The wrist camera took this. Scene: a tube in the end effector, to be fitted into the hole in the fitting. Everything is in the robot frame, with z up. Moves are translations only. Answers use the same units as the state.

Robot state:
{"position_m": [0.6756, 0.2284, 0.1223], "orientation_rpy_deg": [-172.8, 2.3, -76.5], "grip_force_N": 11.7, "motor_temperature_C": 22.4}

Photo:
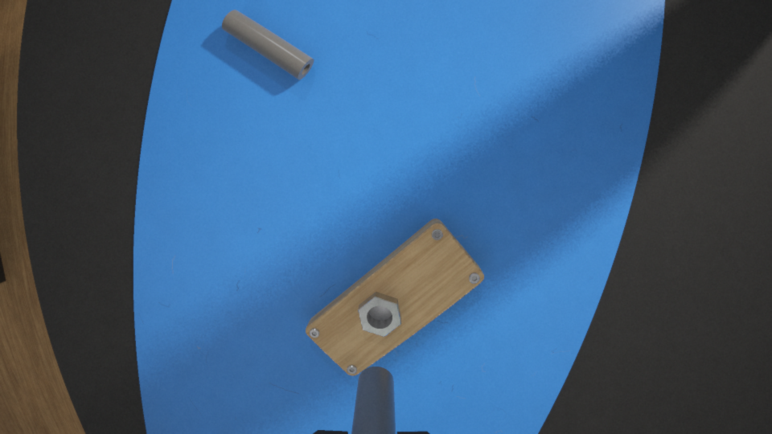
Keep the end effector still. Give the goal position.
[0.6756, 0.2284, 0.1223]
